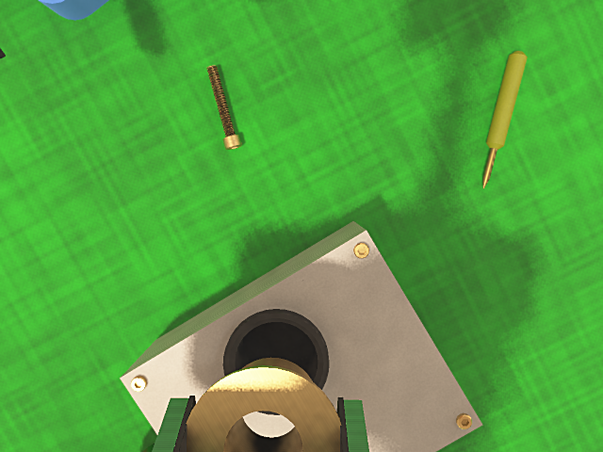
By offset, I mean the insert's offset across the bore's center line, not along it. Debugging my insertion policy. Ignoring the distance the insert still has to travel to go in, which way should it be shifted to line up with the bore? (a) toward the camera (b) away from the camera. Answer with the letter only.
a

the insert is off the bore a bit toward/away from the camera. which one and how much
away, 3.5 mm

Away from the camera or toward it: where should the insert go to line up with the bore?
Toward it

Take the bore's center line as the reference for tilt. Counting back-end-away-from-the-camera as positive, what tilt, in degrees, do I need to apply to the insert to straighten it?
8 degrees

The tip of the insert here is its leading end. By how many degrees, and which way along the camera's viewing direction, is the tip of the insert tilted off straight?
8° away from the camera
